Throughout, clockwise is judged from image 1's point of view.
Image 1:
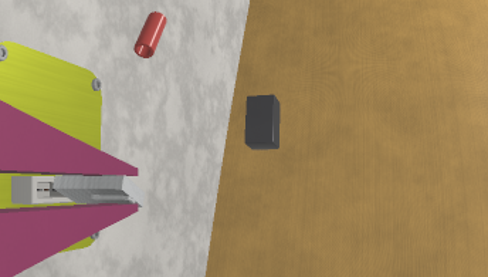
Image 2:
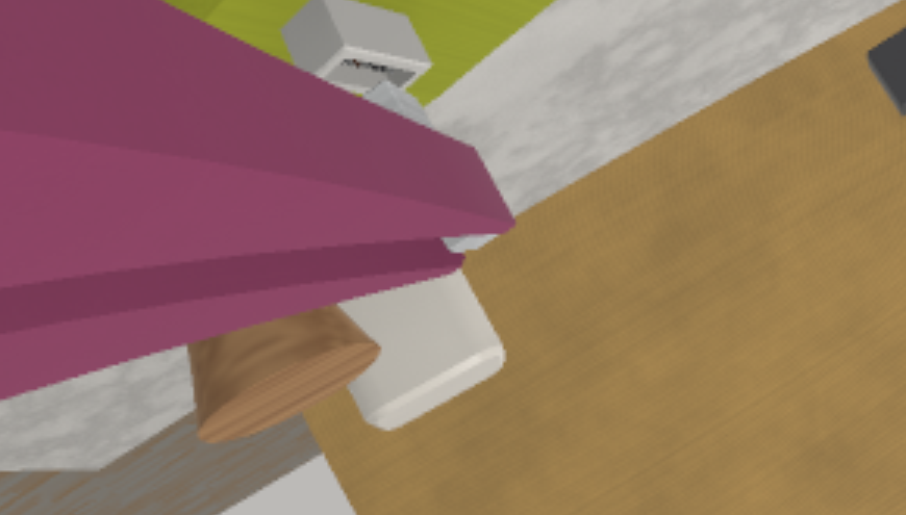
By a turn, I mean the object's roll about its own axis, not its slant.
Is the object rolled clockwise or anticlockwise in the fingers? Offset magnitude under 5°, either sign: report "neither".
Clockwise
